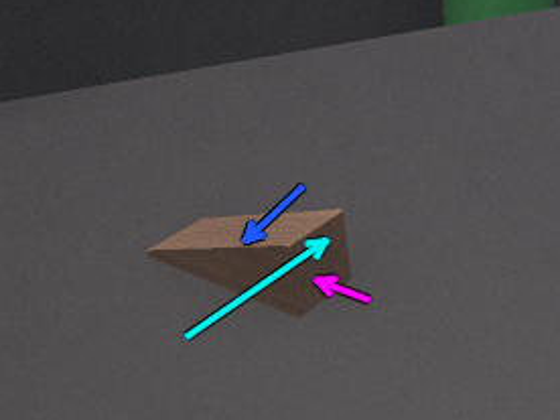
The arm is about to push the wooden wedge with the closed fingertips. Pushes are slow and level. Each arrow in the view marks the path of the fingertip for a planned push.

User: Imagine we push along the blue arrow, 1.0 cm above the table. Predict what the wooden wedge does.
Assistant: It slides, and turns counterclockwise by about 20° (seen from above).
